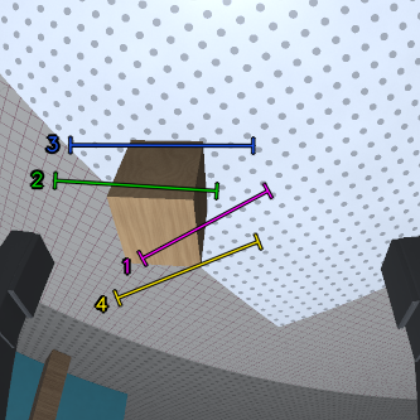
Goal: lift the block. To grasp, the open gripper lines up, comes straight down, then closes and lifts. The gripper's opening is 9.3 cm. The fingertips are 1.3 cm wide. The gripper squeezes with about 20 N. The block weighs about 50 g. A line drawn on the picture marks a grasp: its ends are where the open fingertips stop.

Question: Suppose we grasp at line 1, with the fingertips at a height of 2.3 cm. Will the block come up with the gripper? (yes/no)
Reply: no
